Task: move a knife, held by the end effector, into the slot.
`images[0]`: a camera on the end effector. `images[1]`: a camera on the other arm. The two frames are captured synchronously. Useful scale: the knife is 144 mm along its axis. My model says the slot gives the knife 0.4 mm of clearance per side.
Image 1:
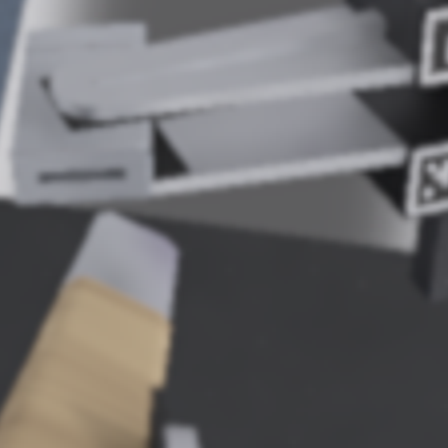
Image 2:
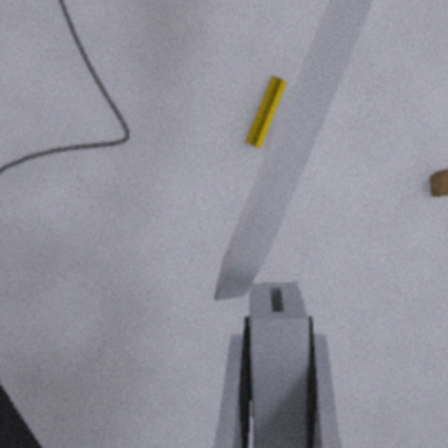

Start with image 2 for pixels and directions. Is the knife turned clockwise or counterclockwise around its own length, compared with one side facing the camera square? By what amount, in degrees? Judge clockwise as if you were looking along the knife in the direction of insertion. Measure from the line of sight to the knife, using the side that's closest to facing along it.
23.8 degrees clockwise
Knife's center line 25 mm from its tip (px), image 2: (279, 178)
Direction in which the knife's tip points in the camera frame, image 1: [0.20, -0.15, 0.97]
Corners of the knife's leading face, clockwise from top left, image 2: (213, 298), (241, 294), (244, 296), (216, 300)
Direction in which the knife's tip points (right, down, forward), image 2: [-0.37, 0.91, 0.17]
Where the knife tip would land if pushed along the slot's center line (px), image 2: (230, 316)
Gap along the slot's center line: 3.9 mm
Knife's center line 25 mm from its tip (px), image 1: (131, 255)
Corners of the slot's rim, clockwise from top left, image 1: (36, 172), (126, 168), (126, 179), (37, 183)

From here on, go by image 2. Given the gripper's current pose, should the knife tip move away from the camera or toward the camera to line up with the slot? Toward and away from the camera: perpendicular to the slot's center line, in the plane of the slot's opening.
Away

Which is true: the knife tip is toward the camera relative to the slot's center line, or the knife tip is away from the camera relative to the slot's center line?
Toward
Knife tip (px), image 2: (229, 297)

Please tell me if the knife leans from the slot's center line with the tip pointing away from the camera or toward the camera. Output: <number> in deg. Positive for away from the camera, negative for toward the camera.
-2.4
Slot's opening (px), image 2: (276, 299)
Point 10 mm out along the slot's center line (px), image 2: (275, 253)
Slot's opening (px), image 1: (81, 175)
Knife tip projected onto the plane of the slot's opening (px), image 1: (138, 216)

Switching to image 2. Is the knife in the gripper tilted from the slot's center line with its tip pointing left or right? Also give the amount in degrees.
23.8 degrees left

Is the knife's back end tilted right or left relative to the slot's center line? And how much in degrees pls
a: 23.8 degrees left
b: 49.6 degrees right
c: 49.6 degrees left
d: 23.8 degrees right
d
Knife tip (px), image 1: (139, 228)
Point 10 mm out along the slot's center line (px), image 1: (80, 205)

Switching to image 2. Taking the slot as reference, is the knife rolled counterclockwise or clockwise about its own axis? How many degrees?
28.5 degrees clockwise
